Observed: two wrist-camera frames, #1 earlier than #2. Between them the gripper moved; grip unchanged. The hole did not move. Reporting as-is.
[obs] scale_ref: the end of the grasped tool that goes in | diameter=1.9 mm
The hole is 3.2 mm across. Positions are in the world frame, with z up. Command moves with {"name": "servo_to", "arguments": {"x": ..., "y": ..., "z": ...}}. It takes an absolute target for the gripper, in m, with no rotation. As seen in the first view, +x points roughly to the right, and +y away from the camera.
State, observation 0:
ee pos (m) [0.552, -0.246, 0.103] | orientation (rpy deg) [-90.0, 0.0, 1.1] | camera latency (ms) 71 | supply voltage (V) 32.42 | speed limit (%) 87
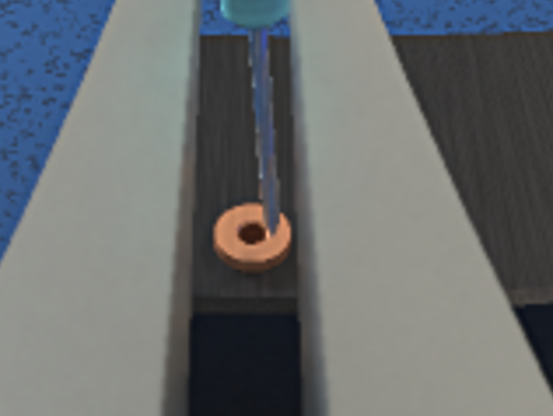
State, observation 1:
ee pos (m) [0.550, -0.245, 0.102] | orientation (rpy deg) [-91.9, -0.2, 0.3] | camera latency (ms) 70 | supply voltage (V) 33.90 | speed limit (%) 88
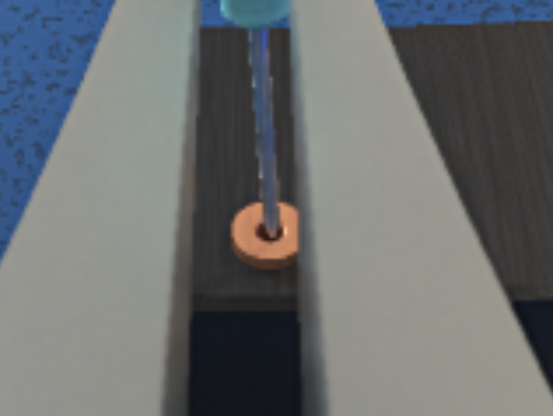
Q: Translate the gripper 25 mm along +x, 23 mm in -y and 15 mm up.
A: {"name": "servo_to", "arguments": {"x": 0.575, "y": -0.268, "z": 0.117}}
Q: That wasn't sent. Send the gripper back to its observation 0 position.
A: {"name": "servo_to", "arguments": {"x": 0.552, "y": -0.246, "z": 0.103}}
